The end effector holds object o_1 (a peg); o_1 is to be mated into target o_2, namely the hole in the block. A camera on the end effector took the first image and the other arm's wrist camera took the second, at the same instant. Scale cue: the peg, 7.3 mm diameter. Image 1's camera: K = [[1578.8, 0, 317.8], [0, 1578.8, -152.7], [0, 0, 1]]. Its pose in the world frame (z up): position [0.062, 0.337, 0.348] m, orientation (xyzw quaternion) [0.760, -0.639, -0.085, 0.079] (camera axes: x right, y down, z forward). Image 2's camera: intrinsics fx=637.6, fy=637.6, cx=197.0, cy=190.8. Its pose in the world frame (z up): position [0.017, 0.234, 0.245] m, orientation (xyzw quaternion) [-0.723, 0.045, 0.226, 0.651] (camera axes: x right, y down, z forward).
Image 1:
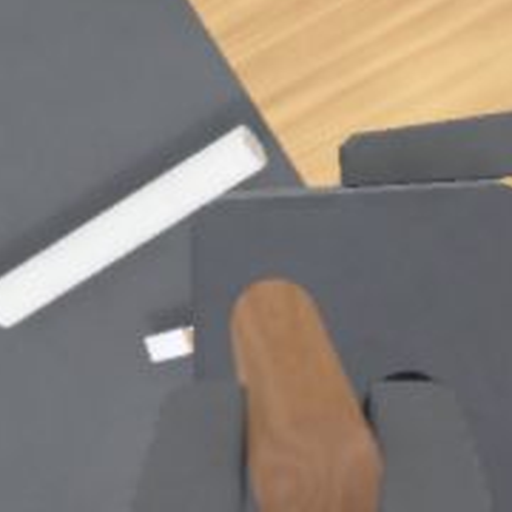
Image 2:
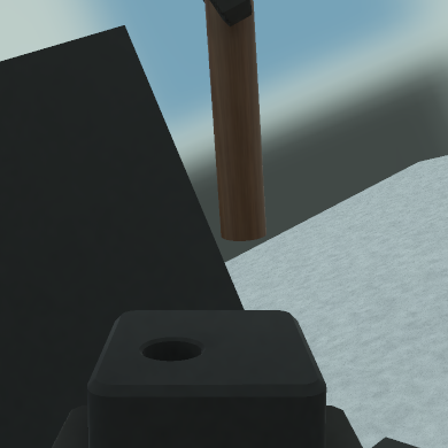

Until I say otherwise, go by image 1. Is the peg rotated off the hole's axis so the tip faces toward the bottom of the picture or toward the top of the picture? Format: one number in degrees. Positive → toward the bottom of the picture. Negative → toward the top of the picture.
-3.7

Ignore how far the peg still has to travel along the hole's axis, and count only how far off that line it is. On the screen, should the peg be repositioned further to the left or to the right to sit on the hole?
It should be repositioned further to the right.

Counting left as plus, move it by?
-11.9 mm

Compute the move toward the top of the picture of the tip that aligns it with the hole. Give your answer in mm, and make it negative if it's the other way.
-10.4

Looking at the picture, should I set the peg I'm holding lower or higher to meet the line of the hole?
lower

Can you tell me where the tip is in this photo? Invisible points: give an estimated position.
(274, 324)

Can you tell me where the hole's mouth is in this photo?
(408, 421)

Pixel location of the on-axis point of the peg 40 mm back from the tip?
(314, 464)

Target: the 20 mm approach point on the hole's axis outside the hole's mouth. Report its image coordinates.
(424, 471)

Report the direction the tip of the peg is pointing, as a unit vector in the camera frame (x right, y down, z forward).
[-0.08, 0.10, 0.99]

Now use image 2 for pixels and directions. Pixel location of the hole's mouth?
(172, 348)

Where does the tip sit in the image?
(243, 234)

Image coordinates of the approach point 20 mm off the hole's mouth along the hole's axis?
(170, 212)

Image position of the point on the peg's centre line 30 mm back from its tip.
(231, 42)

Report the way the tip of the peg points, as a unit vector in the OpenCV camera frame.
[0.07, 0.98, 0.19]

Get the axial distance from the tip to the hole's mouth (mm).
14.5 mm

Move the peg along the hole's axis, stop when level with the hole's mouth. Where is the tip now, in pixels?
(243, 322)

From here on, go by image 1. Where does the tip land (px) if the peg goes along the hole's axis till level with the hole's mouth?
(277, 302)
